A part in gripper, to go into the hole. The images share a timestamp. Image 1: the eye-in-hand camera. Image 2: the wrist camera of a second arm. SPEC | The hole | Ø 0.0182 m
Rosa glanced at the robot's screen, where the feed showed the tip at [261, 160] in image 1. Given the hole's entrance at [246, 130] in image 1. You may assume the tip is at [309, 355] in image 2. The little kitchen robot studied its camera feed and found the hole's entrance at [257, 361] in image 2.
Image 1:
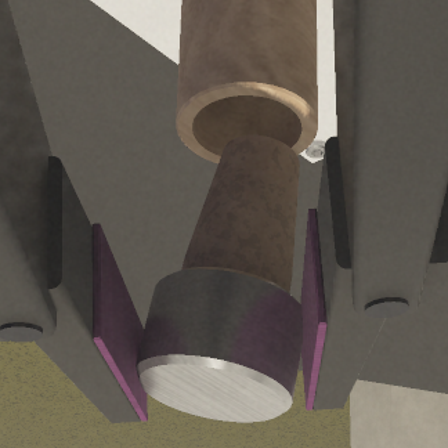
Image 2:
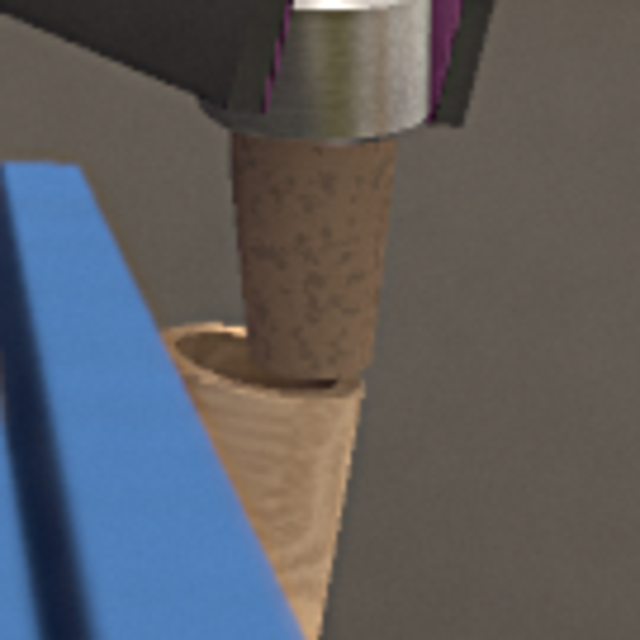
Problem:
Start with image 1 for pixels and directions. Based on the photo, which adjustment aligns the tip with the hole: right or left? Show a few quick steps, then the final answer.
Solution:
Tip at [261, 160], hole at [246, 130]
Gap along the axis ≈ 2.4 mm
Pushed straight in, it lands at [261, 148]
Its miss has a component of 14.6 px right
Scale that way ≈ 5.94 px/mm
Offset = 14.6 / 5.94 = 2.5 mm
So: left
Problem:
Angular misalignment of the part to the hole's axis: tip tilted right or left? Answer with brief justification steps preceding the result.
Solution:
Tip at [261, 160]
30 mm back along its center line: [228, 316]
If it were straight, that would be at [259, 323]
The difference has a component of 31.2 px left
At about 6.29 px/mm, that's 31.2 / 6.29 = 5.0 mm
Its back end leans asin(5.0 / 30) = 10° that way, so its tip points right
So: right
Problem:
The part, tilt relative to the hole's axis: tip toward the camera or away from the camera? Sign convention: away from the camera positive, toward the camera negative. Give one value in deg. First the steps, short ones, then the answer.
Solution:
If it were straight, the part would be seen about 57° from end-on
It's seen about 55° from end-on
Its back end leans 57 - 55 = 2° toward the camera, so its tip points away from the camera
So: 2
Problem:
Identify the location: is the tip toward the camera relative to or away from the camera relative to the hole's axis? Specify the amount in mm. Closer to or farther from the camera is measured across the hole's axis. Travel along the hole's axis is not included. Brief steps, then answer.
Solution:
Image 1: tip at [261, 160], hole at [246, 130]
Image 2: tip at [309, 355], hole at [257, 361]
Let g be the gap along the axis, d the offset away from image 1's camera, and s the offset to the right in image 1
s ≈ 2.5 mm
In image 1 it looks 4.9 mm out along the axis: 0.82 g + 0.57 d - 0.01 s = 4.9
In image 2 it looks 1.8 mm out along the axis: 0.96 g - 0.2 d + 0.21 s = 1.8
Solving: g = 2.4 mm, d = 5.2 mm
So: away, 5.2 mm
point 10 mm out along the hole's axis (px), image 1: [246, 183]
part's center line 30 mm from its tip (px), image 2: [312, 92]
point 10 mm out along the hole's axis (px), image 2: [272, 274]
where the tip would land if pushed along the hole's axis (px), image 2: [305, 376]
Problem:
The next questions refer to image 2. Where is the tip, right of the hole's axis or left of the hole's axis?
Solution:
right
